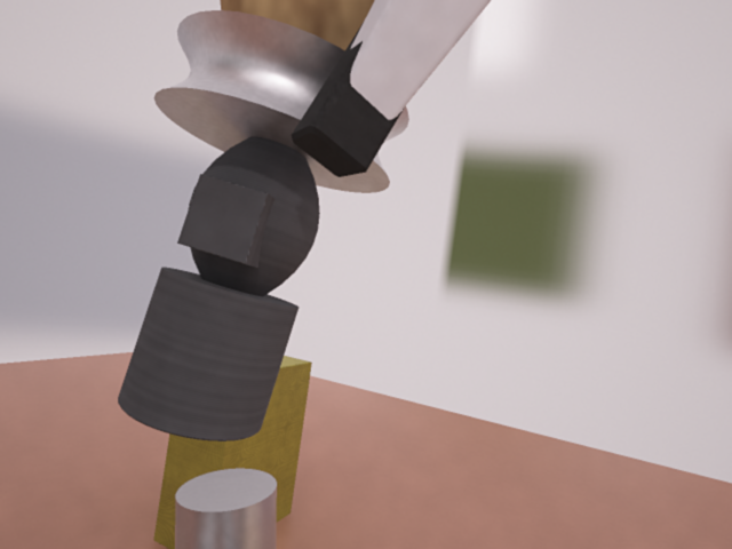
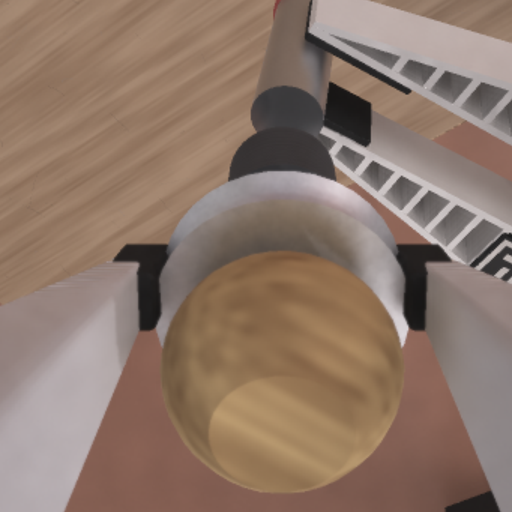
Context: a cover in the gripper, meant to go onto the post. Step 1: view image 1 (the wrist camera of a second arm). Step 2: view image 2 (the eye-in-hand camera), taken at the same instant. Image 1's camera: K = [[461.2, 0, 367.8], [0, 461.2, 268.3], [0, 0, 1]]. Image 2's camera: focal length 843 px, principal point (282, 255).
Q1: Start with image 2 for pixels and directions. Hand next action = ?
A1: Swing the cover's back end 4° to the left and 17° further from the camera, pivoting on its leading end. Shift the cover 1.3 mm to the left and 5.1 mm nearer to the camera. Then slide it straight on.
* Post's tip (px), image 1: (227, 488)
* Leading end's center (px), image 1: (192, 412)
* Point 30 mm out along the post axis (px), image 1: (229, 291)
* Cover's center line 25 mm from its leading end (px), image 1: (245, 250)
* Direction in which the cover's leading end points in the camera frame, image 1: [-0.29, 0.95, -0.06]
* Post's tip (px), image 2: (287, 117)
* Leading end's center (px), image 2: (282, 176)
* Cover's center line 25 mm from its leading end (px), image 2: (282, 234)
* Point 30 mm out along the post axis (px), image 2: (267, 215)
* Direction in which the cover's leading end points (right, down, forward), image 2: [0.00, -0.47, 0.88]
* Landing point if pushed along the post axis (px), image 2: (289, 139)
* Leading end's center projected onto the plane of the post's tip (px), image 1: (191, 496)
